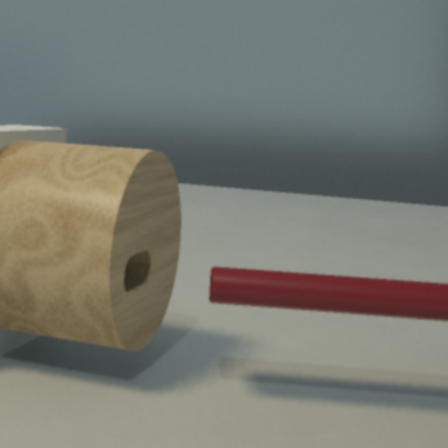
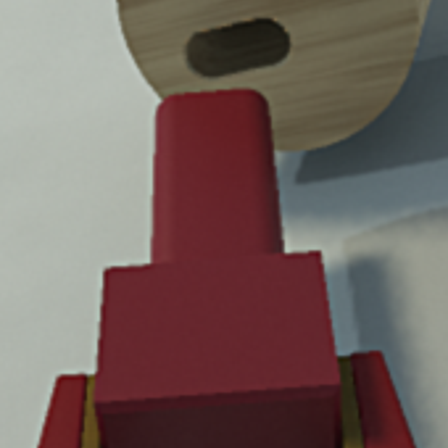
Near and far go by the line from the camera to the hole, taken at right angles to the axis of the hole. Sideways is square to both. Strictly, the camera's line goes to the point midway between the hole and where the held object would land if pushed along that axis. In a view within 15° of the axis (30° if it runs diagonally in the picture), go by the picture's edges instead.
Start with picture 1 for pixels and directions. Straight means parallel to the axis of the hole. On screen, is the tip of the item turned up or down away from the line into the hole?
down
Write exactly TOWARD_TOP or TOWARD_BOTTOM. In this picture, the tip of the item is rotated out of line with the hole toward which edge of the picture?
TOWARD_BOTTOM
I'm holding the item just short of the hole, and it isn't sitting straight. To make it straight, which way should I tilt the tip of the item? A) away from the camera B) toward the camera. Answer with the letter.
A
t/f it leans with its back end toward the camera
false
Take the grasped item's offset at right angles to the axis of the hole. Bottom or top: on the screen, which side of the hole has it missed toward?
bottom
